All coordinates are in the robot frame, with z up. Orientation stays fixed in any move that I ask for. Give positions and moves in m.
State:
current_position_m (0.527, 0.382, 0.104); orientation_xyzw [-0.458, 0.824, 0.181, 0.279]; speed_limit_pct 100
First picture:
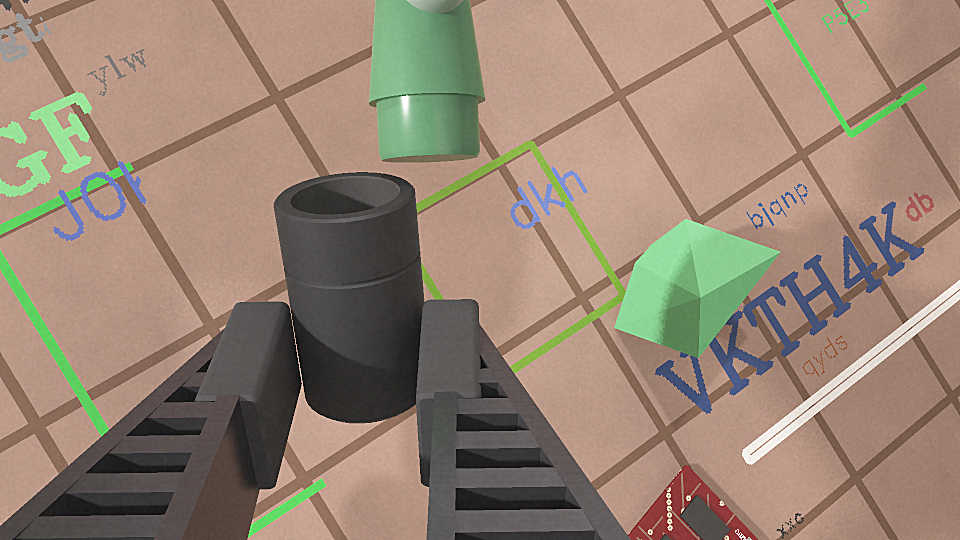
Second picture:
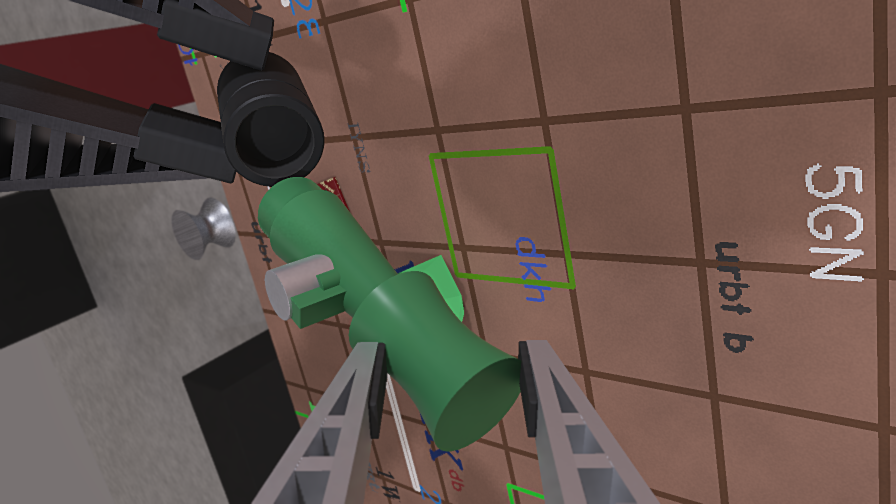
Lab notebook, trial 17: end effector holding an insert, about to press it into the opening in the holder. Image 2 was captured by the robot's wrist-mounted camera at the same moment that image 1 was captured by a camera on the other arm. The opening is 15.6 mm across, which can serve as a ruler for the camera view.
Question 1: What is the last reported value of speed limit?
100%
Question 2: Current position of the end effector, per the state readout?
(0.527, 0.382, 0.104)
